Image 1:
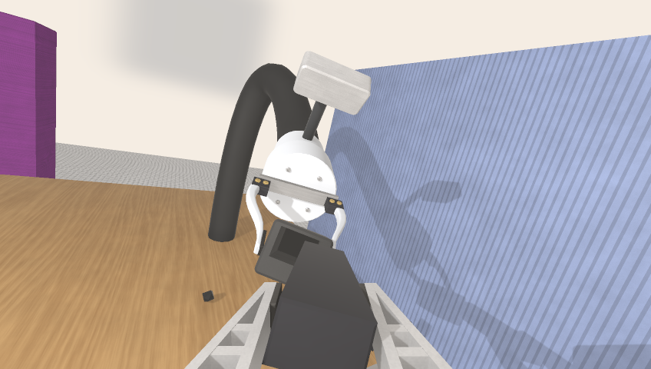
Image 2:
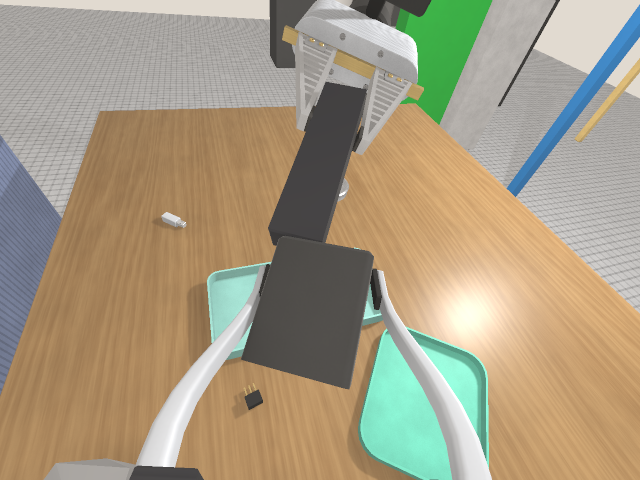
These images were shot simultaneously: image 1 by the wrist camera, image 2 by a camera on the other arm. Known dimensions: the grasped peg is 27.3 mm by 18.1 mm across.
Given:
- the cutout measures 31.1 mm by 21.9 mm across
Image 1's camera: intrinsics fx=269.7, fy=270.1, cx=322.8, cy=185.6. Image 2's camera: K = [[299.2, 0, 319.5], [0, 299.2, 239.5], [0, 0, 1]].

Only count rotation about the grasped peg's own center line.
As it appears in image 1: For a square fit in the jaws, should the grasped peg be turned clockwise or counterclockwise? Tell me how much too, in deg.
Counterclockwise, 14 deg

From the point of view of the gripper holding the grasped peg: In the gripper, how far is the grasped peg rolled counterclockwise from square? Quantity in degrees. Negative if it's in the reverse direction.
-14
